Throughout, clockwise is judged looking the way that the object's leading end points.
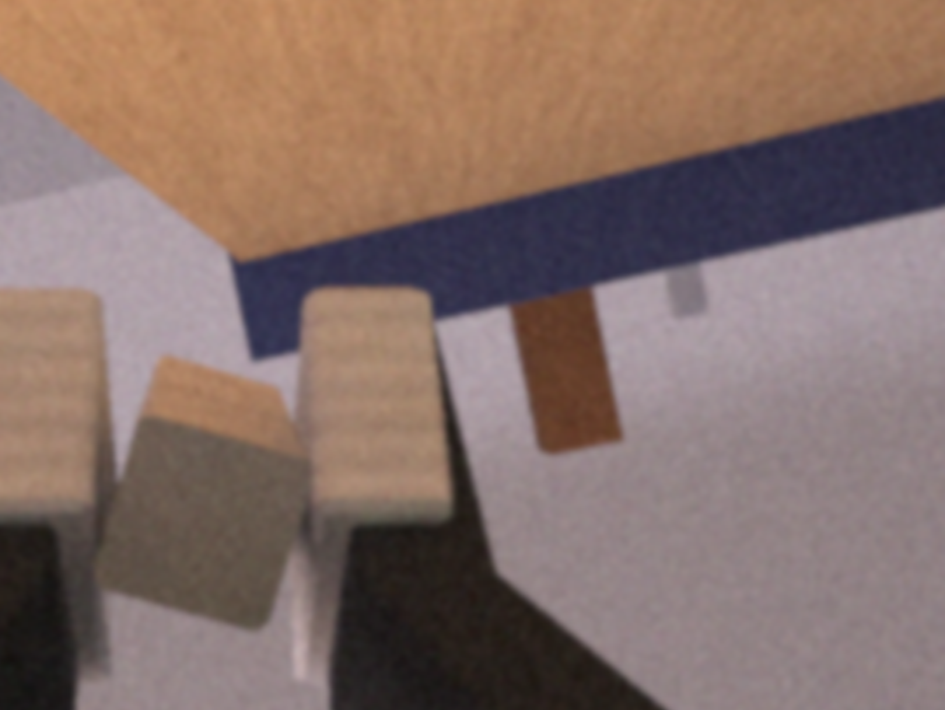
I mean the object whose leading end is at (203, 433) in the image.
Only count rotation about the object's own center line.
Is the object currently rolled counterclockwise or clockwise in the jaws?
Clockwise
